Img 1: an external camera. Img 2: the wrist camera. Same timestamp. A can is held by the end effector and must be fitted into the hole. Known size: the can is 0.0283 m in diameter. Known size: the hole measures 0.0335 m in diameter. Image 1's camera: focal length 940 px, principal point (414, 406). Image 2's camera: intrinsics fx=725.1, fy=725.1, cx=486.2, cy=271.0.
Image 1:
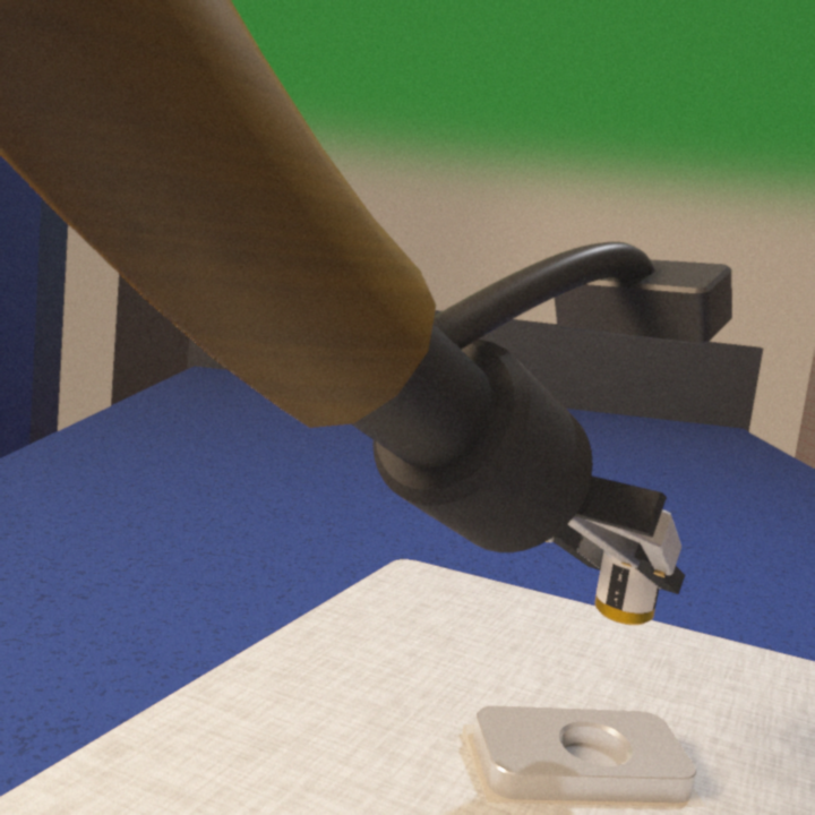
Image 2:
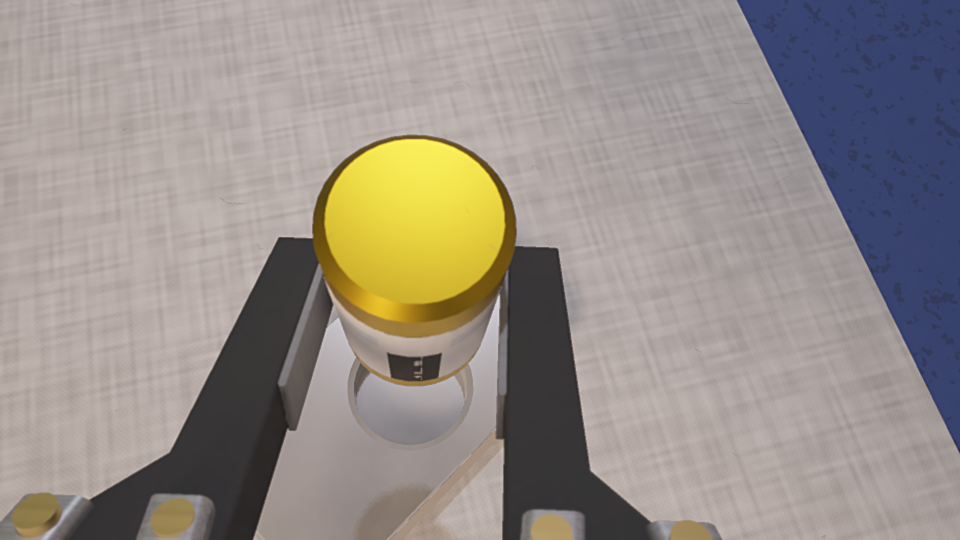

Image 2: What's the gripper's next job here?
It's lined up and straight, so push it straight in.
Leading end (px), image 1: (623, 613)
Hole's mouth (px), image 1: (595, 743)
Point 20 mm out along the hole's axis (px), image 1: (602, 707)
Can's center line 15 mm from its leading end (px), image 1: (628, 584)
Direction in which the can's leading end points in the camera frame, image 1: [-0.12, 0.96, 0.24]
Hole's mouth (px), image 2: (410, 386)
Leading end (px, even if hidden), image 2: (415, 318)
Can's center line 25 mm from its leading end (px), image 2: (415, 278)
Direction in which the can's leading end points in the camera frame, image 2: [-0.09, 0.33, 0.94]
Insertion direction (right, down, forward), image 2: [-0.10, 0.33, 0.94]
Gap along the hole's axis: 72.1 mm
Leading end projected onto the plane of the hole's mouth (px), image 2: (414, 384)
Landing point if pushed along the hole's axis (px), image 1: (597, 743)
